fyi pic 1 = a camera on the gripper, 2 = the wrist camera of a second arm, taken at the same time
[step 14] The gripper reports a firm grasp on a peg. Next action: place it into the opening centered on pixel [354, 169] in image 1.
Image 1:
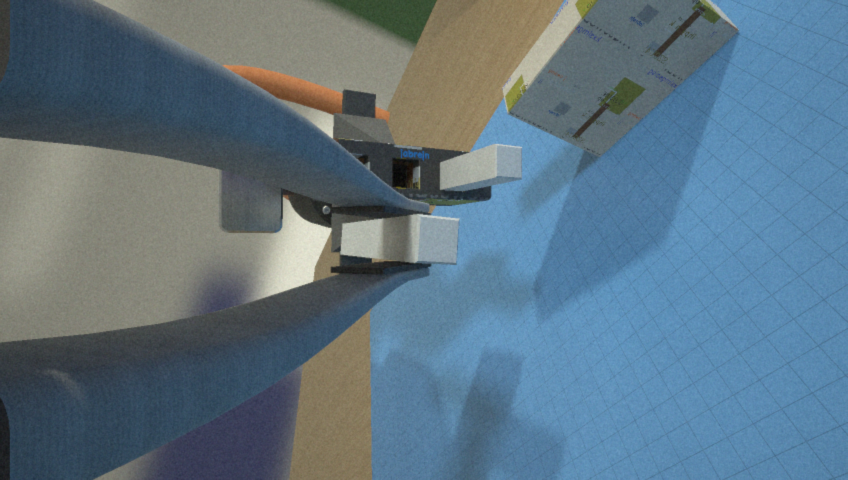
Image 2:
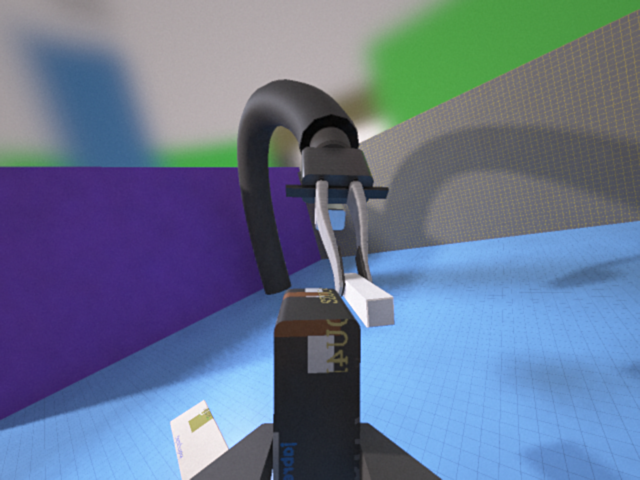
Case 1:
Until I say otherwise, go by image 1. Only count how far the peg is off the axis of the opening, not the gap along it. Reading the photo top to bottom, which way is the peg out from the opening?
Toward the bottom
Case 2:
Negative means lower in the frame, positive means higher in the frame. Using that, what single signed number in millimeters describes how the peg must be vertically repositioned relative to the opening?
+29.8 mm
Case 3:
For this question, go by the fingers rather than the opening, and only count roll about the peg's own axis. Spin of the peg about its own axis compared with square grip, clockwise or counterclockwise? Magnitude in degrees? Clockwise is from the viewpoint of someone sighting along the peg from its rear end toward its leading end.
Clockwise, 4°
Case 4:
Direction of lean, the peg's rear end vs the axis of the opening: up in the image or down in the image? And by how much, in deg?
0°
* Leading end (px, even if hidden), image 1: [356, 240]
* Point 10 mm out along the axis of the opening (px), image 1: [361, 166]
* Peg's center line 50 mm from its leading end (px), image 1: [400, 240]
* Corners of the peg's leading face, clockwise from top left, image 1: [343, 225], [369, 227], [368, 254], [341, 252]
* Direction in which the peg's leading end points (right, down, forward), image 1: [-0.44, 0.00, 0.90]
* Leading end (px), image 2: [380, 312]
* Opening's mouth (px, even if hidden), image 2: [313, 314]
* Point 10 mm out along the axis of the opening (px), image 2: [312, 307]
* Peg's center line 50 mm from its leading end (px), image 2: [355, 289]
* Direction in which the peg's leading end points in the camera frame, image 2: [0.08, 0.01, -1.00]
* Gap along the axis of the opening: 1.2 mm
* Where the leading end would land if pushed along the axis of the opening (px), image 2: [381, 313]
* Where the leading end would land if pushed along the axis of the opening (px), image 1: [355, 240]
